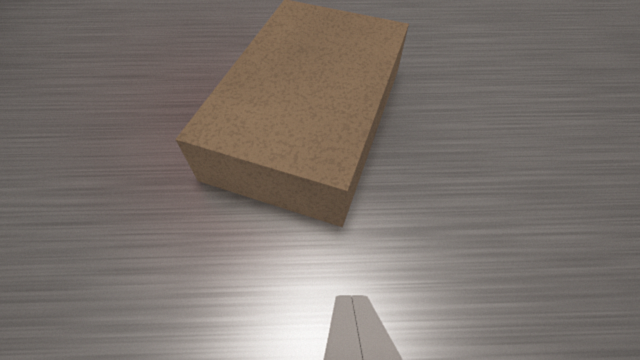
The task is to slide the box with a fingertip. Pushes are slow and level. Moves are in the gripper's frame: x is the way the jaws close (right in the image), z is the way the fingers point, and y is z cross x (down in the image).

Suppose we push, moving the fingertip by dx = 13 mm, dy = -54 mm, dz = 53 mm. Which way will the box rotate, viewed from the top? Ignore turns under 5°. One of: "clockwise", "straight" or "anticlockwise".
straight

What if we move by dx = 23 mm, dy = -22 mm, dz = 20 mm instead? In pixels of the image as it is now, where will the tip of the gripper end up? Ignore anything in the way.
(409, 216)

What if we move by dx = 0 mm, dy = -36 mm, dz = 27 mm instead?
(346, 174)

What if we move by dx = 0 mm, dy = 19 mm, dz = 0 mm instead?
(349, 352)
